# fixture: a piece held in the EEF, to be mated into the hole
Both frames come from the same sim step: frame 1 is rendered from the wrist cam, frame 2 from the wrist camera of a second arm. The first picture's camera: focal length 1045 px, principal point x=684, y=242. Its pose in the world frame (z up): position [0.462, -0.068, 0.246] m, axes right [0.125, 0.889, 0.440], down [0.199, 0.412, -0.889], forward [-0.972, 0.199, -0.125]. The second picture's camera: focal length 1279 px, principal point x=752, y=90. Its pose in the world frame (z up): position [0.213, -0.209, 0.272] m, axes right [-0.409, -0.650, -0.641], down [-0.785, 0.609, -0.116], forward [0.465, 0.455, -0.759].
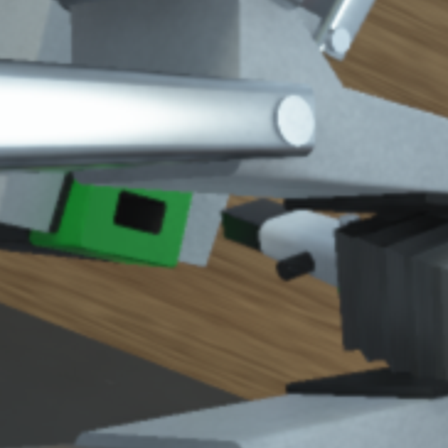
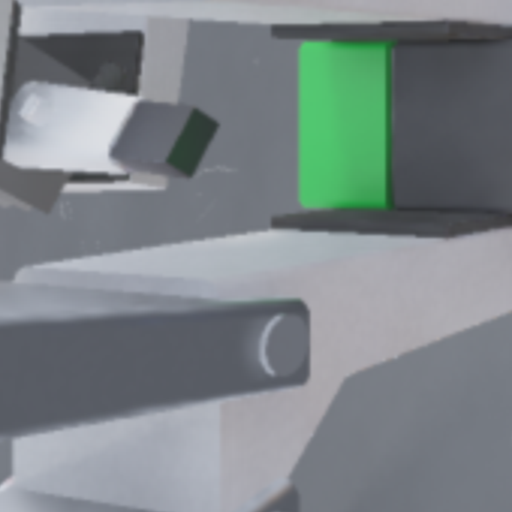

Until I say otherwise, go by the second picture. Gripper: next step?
Swing the piece's rear end 4° toward the bottom of the picture and 11° toward the viewer, pivoting on its tip. Twist it 30° clockwise, as seen from its rear end. Shift the piece 2.3 mm toward the top of the picture and 0.8 mm away from the viewer. Then guide it straight in.
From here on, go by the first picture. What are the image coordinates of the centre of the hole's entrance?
x=140, y=213
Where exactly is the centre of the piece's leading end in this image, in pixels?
x=243, y=217
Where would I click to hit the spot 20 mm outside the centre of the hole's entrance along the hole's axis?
x=236, y=220
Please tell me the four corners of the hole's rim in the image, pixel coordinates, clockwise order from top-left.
x=119, y=188, x=167, y=202, x=160, y=236, x=111, y=224
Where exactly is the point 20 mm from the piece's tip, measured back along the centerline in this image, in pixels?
x=335, y=250
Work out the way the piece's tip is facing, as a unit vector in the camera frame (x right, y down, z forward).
[-0.84, -0.24, 0.48]
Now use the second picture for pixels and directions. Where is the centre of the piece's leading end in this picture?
x=193, y=142
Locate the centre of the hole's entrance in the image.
x=338, y=123
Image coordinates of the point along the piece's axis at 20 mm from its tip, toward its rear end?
x=82, y=130
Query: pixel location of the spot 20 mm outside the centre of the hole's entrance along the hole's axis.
x=188, y=121
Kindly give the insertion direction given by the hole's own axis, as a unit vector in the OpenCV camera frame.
[0.96, 0.00, -0.29]
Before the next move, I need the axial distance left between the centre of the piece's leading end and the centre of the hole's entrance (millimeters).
18.6
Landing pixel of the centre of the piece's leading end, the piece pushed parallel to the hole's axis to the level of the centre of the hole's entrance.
x=333, y=144
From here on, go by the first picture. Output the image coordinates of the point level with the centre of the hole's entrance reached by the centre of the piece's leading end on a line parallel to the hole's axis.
x=154, y=210
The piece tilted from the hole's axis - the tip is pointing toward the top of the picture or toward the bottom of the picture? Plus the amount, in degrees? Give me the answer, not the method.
11° up
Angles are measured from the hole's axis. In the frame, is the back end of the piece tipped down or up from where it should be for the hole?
down
